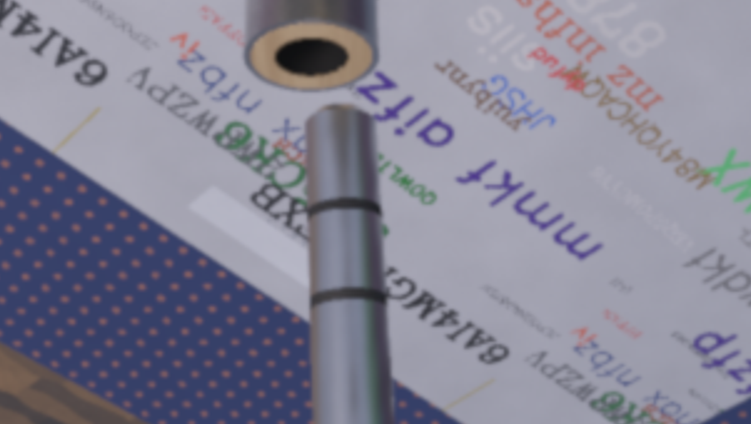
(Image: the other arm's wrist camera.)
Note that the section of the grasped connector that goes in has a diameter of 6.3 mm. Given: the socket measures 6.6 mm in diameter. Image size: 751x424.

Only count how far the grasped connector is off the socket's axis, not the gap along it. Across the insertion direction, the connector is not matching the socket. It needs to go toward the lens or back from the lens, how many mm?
Toward the lens, 3.1 mm.

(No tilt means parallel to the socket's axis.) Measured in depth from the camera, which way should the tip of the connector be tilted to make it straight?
Away from the camera

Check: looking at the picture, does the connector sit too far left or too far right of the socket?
Too far right
